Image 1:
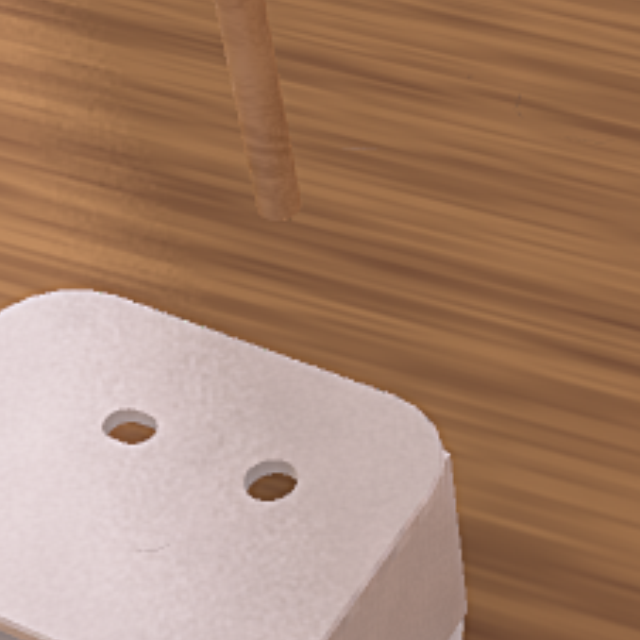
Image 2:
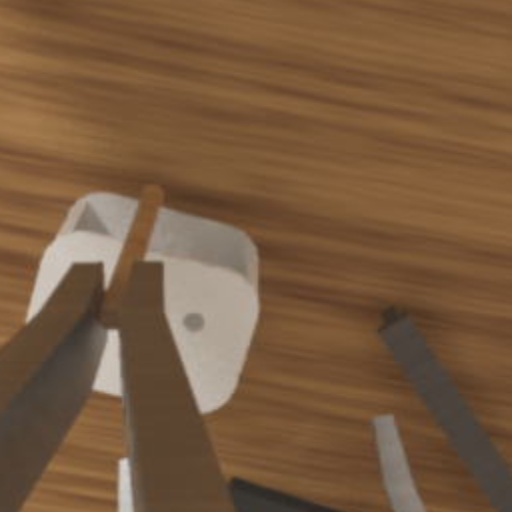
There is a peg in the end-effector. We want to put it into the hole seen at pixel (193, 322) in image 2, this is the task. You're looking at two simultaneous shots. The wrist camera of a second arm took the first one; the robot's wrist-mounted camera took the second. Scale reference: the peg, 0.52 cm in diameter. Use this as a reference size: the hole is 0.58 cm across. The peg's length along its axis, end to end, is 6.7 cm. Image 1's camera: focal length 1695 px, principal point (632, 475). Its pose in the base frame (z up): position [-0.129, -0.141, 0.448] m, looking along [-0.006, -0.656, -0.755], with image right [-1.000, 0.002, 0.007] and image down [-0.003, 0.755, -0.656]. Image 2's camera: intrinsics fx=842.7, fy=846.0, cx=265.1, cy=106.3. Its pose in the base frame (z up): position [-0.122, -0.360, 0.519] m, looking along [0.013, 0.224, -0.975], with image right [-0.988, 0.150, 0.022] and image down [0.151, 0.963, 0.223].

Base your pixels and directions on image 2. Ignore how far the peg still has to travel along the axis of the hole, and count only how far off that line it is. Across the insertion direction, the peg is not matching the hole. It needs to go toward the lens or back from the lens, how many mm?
Back from the lens, 35 mm.
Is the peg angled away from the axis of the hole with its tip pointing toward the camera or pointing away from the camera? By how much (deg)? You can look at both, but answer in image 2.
0°
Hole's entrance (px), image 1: (270, 480)
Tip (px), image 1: (280, 210)
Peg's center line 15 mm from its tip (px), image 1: (260, 106)
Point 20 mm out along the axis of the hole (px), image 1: (238, 343)
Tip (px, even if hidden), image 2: (153, 193)
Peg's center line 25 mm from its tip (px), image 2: (141, 230)
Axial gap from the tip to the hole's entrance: 4 mm
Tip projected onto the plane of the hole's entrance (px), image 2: (155, 188)
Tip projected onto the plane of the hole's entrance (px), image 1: (285, 237)
